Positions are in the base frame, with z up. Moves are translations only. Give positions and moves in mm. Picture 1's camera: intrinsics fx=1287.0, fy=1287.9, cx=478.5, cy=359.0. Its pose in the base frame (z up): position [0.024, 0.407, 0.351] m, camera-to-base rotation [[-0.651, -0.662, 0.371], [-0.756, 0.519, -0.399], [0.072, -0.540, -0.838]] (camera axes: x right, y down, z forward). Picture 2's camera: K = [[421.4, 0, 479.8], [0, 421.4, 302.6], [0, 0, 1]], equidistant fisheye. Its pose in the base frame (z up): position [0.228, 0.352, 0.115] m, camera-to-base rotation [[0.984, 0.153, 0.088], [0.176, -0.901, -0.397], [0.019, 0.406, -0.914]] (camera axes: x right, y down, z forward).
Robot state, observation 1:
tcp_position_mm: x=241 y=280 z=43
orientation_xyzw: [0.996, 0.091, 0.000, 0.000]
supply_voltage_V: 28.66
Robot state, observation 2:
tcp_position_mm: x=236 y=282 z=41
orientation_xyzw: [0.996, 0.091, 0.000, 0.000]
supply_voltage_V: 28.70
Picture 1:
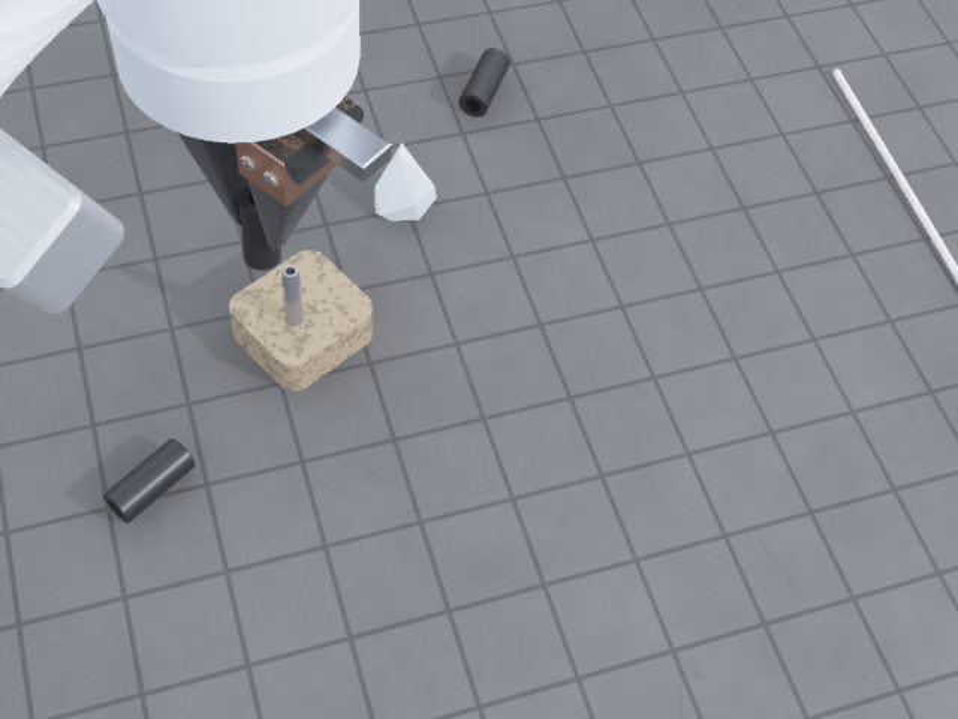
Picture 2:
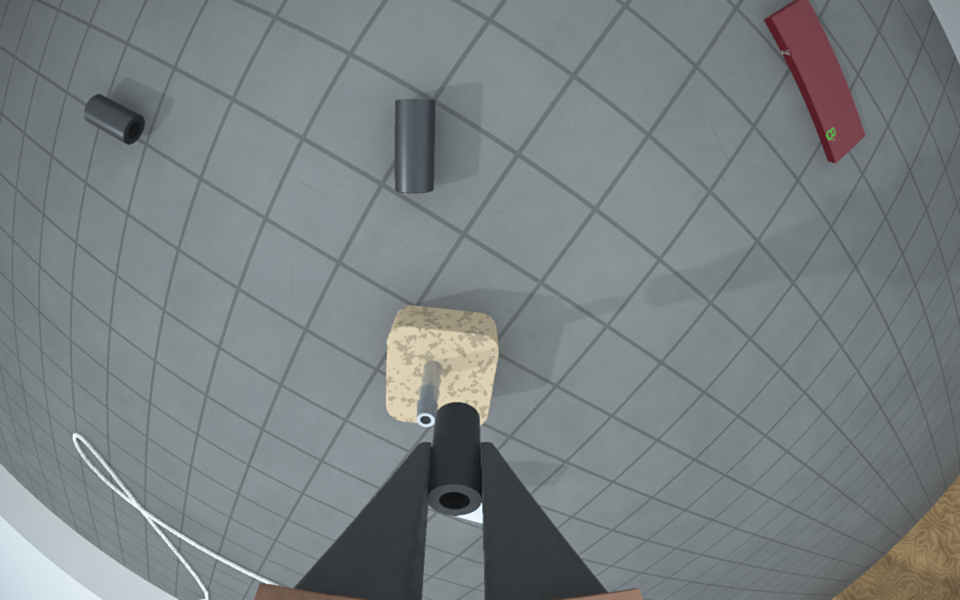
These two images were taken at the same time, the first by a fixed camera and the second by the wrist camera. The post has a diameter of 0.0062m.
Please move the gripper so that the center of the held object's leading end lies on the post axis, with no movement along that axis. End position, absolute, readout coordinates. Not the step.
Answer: x=228 y=277 z=41
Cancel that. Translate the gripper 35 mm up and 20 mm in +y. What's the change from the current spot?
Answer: x=0 y=20 z=35
